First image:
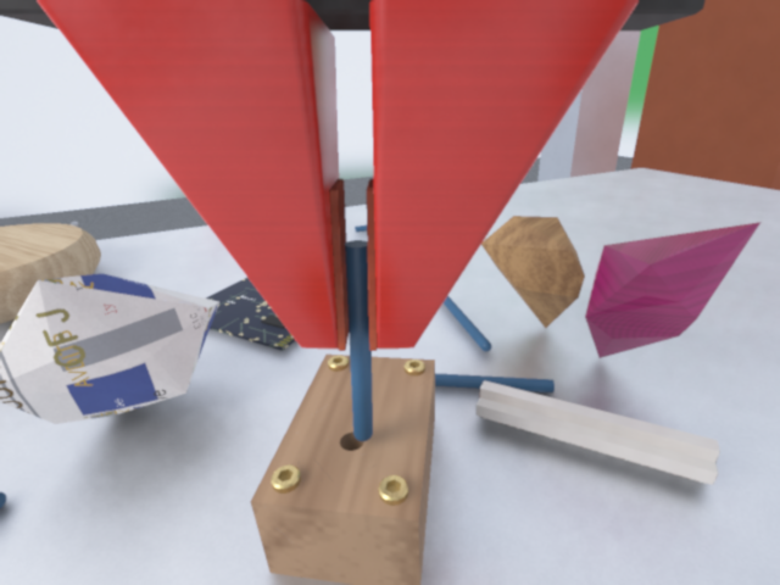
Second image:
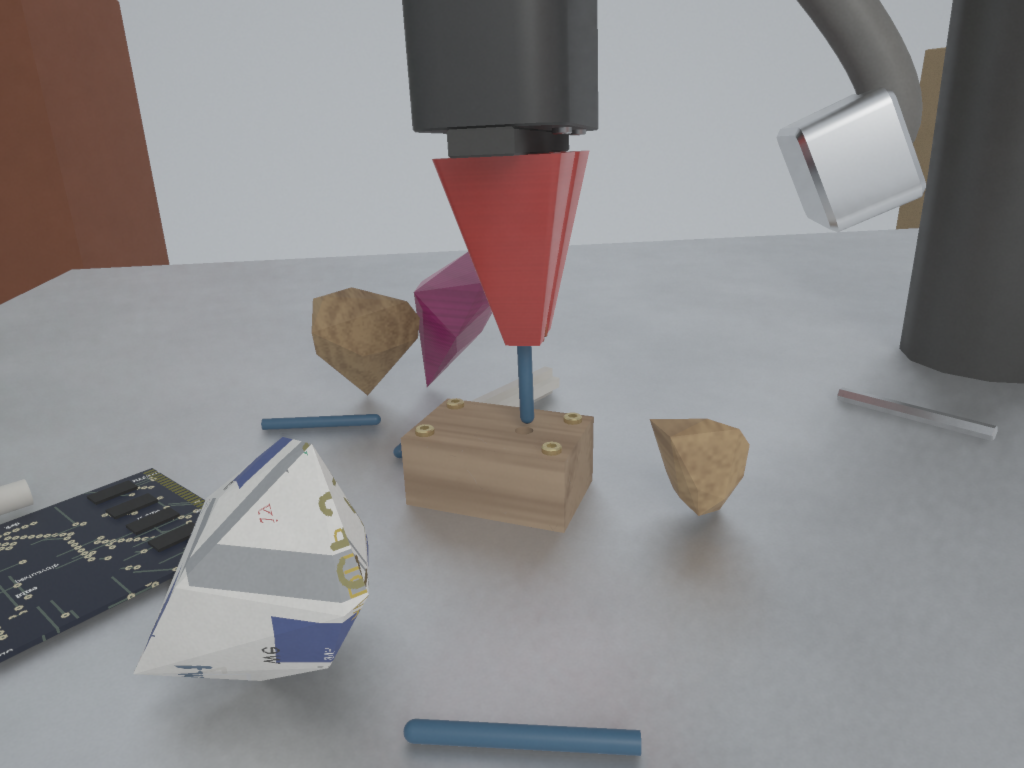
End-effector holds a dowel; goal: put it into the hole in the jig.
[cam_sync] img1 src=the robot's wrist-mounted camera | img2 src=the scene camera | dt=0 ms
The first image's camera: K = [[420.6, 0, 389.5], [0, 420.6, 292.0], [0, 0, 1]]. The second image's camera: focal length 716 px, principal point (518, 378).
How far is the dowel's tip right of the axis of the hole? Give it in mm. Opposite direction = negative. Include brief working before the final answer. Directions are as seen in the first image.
Tip at (363, 438), hole at (352, 441)
Gap along the axis ≈ 1.3 mm
Pushed straight in, it lands at (363, 442)
Its miss has a component of 11.6 px right
Scale that way ≈ 4.37 px/mm
Offset = 11.6 / 4.37 = 2.7 mm
Answer: 2.7

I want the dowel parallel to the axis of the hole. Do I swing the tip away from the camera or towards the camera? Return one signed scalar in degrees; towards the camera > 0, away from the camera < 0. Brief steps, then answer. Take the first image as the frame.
If it were straight, the dowel would be seen about 45° from end-on
It's seen about 47° from end-on
Its back end leans 47 - 45 = 2° away from the camera, so its tip points towards the camera
Answer: -2

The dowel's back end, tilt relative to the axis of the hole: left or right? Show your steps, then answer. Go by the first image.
Tip at (363, 438)
30 mm back along its center line: (359, 322)
If it were straight, that would be at (352, 324)
The difference has a component of 7.4 px right
At about 5.06 px/mm, that's 7.4 / 5.06 = 1.5 mm
Its back end leans asin(1.5 / 30) = 3° that way, so its tip points left
Answer: Right

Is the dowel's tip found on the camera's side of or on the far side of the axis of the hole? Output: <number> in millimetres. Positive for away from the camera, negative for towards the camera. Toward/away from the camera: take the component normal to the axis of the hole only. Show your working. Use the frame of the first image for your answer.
The first image: tip at (363, 438), hole at (352, 441)
The second image: tip at (527, 423), hole at (524, 430)
Let g be the gap along the axis, d the offset away from the first image's camera, and s the offset to the right in the first image
s ≈ 2.7 mm
In the first image it looks 0.2 mm out along the axis: 0.71 g + 0.7 d - 0.01 s = 0.2
In the second image it looks 1.1 mm across the axis (right is positive): -1.0 d + 0.05 s = 1.1
Solving: g = 1.3 mm, d = -1.0 mm
Answer: -1.0
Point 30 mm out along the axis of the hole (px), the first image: (339, 329)
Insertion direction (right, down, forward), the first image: [0.04, 0.90, 0.43]
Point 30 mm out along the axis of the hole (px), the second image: (522, 338)
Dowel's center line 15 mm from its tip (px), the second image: (525, 377)
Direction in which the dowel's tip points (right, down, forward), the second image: [0.04, 0.95, 0.30]
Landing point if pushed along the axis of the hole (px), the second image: (527, 427)

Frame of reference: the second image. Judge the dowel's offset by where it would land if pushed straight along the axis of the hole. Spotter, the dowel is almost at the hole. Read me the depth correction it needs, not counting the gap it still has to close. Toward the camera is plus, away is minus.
+2.6 mm

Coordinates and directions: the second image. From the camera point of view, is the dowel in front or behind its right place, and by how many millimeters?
Behind, 2.6 mm

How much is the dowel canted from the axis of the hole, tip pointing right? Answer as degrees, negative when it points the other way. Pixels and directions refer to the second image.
1
